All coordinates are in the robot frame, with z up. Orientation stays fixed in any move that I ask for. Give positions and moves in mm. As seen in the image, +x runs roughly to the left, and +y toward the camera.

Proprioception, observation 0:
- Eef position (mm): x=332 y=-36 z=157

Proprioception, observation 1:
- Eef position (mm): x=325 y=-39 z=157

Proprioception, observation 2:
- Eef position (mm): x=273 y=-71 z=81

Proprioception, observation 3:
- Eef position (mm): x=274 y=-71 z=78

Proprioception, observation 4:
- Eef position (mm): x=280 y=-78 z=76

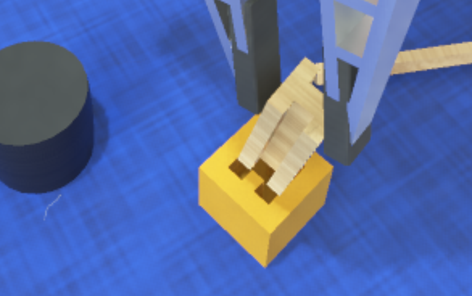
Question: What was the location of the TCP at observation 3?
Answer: x=274 y=-71 z=78
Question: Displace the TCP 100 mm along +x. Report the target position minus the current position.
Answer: x=100 y=0 z=0
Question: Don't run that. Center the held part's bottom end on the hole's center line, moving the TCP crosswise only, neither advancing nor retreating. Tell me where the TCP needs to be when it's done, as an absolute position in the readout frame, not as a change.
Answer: x=282 y=-81 z=76
